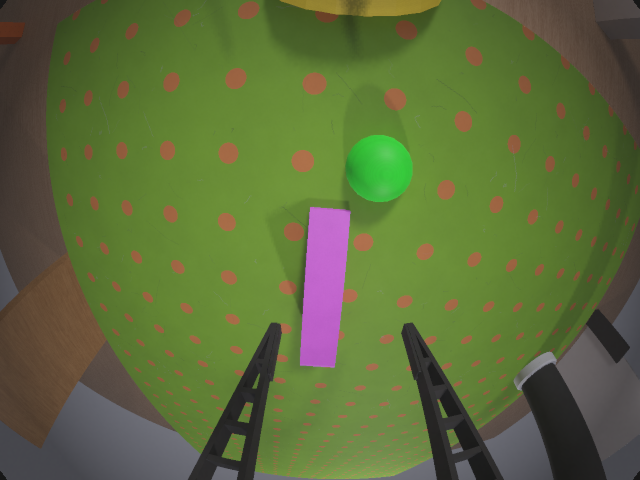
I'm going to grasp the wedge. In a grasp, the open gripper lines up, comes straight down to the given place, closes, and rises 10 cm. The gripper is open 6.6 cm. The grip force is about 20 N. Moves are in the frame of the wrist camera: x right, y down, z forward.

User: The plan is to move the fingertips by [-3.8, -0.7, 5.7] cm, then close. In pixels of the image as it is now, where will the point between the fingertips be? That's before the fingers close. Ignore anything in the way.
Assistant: [286, 293]

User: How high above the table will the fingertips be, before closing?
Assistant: 1.3 cm

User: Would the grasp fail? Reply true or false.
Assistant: true

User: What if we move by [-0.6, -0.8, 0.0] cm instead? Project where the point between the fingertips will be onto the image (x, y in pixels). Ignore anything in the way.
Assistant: [330, 315]

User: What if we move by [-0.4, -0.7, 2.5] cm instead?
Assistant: [332, 305]
